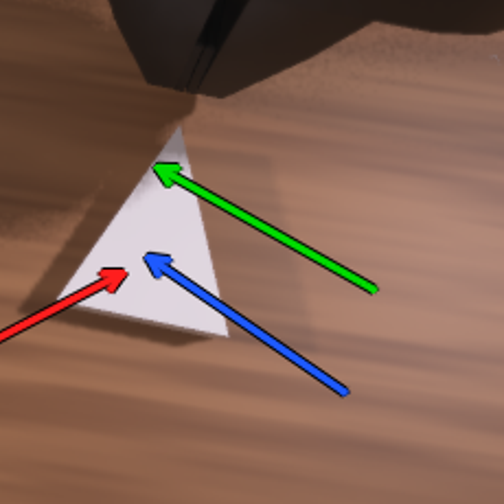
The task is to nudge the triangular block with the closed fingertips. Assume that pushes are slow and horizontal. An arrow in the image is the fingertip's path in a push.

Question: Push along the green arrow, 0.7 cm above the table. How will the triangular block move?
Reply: It slides, and turns counterclockwise by about 40° (seen from above).
